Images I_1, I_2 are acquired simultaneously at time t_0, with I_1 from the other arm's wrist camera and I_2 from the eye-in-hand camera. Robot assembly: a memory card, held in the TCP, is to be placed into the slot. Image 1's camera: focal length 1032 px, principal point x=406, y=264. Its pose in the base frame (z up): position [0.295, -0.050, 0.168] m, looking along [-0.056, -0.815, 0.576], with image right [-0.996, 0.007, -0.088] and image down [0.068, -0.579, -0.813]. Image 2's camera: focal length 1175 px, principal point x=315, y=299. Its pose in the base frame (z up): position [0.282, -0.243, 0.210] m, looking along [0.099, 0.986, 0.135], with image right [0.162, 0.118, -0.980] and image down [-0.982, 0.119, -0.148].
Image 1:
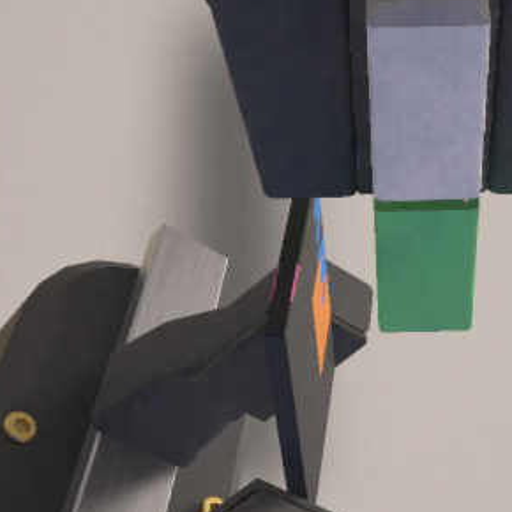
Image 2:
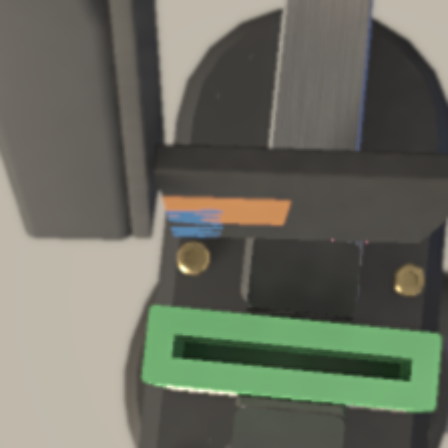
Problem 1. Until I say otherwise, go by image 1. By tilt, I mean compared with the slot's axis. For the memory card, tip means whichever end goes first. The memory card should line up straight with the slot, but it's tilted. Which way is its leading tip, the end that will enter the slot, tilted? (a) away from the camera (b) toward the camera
a
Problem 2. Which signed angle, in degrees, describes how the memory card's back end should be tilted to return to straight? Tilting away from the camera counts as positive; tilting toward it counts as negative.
+3°
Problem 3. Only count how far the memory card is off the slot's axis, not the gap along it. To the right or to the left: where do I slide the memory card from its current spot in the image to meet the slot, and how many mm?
To the right, 12.3 mm
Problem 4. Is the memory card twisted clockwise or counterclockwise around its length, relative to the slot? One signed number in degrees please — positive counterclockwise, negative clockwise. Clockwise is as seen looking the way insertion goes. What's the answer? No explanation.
5
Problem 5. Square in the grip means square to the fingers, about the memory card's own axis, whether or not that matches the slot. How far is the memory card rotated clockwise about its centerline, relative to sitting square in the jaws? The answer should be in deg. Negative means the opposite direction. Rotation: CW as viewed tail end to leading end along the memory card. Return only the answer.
0
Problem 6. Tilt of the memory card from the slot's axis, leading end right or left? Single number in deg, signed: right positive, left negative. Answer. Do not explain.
0
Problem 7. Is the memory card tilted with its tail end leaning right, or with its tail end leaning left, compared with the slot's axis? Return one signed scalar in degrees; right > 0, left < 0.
0
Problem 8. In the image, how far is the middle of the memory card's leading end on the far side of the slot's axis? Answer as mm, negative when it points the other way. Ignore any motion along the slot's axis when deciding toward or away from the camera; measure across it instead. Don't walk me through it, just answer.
1.5
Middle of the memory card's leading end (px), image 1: x=292, y=244
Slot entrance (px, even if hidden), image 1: x=419, y=209
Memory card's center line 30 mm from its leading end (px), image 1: x=314, y=433
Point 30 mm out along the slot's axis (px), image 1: x=418, y=401
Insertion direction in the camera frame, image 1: [-0.01, -0.69, -0.72]
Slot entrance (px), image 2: x=292, y=358
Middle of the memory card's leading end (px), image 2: x=297, y=229
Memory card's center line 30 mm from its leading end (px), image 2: x=322, y=168
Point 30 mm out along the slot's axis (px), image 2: x=296, y=339
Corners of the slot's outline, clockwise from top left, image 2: x=174, y=334, x=412, y=358, x=410, y=382, x=171, y=358
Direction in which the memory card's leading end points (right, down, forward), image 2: [-0.08, 0.09, 0.99]
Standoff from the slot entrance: 5.0 mm
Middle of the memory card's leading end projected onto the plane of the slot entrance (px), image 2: x=296, y=236
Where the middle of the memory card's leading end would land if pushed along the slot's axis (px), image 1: x=287, y=206
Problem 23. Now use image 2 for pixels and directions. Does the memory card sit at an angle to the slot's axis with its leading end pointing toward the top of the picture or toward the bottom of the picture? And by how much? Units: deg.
0 degrees
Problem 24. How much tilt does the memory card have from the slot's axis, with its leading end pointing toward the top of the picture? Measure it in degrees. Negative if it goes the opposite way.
0
